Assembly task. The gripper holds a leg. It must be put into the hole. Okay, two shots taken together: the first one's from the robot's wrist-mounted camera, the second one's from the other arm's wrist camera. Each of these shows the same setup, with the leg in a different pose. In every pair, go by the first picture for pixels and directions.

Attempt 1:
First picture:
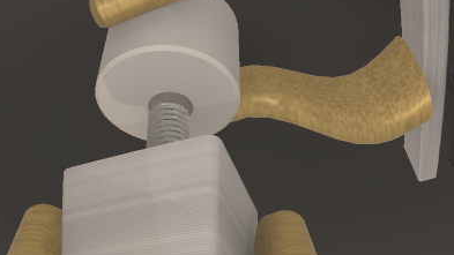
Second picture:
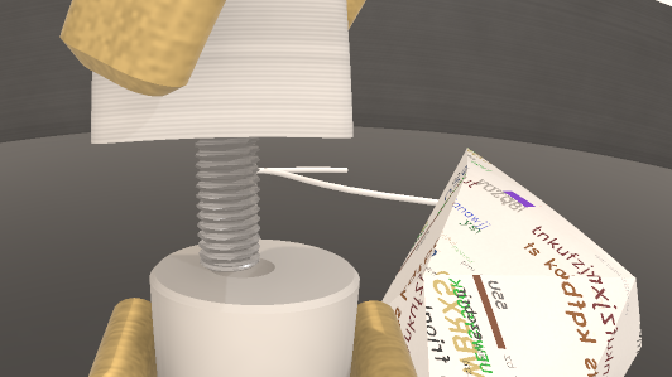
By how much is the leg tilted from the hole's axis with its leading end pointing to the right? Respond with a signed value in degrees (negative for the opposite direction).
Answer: -3
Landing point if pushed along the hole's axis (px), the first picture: (168, 113)
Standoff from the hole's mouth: 0.3 mm

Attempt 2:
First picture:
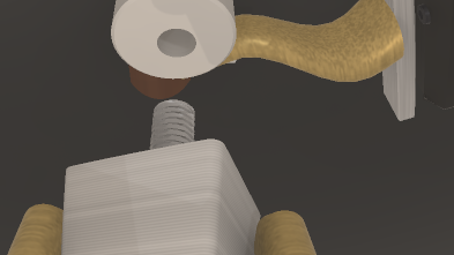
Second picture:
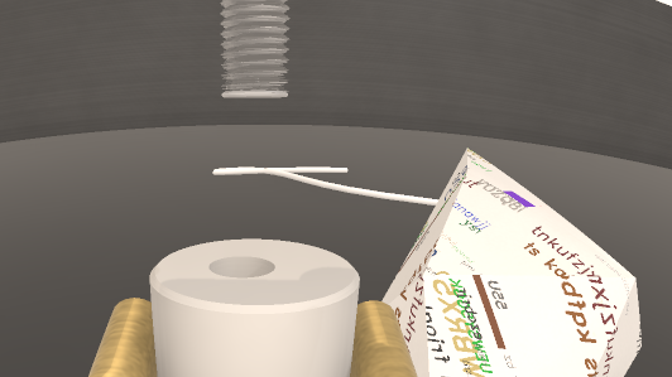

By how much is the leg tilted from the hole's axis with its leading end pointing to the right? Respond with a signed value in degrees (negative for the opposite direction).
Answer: 2
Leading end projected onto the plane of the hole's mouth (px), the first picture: (176, 38)
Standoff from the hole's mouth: 21.4 mm

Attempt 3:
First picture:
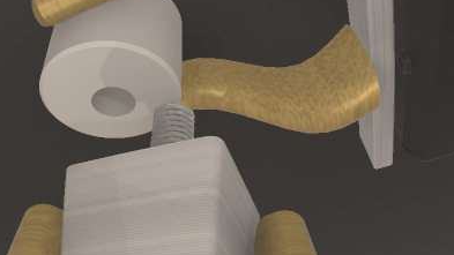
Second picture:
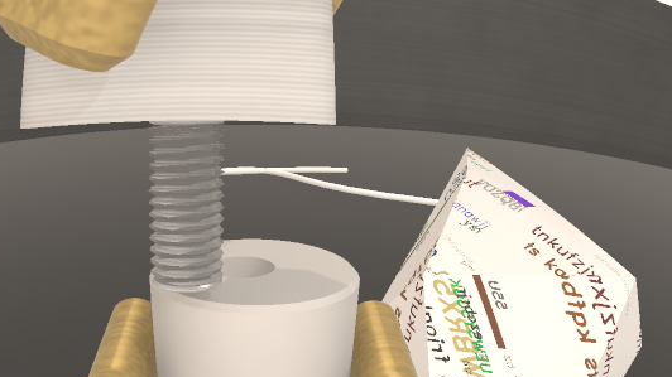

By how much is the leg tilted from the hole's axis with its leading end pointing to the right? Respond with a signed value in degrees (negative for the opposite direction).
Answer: 2
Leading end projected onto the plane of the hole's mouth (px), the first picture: (174, 108)
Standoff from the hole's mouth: 1.7 mm

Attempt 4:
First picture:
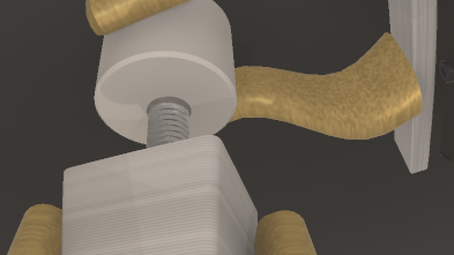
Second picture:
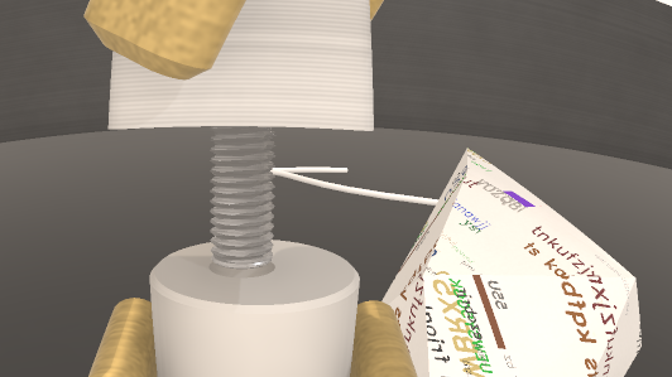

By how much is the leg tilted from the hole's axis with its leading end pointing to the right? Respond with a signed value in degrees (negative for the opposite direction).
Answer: 0
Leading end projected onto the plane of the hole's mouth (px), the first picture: (168, 111)
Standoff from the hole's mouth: 0.9 mm

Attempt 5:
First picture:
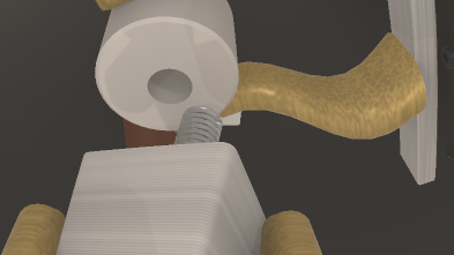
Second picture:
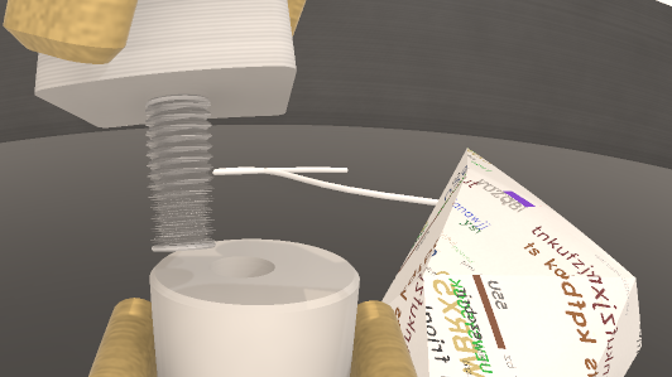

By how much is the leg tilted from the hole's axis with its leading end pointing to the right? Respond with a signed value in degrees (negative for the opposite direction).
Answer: 11
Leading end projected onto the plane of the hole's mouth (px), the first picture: (203, 107)
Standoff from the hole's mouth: 3.6 mm

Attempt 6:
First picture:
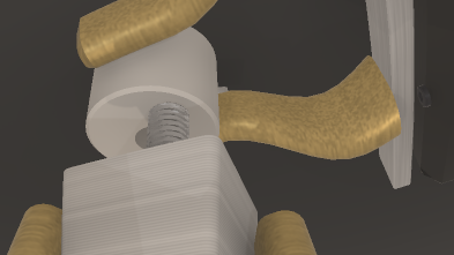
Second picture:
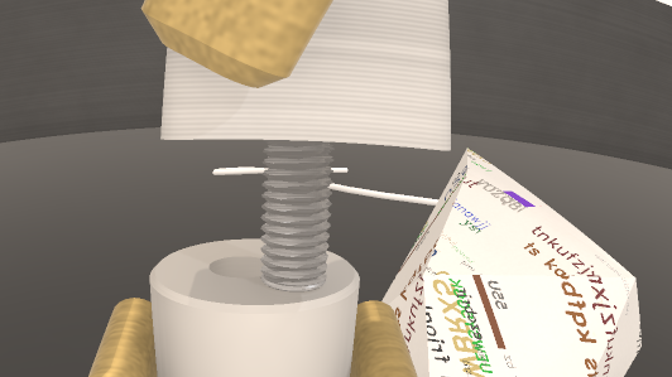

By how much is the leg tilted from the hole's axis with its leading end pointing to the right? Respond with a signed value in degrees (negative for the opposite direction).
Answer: 0
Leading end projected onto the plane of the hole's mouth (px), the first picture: (168, 114)
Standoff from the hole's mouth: 0.1 mm
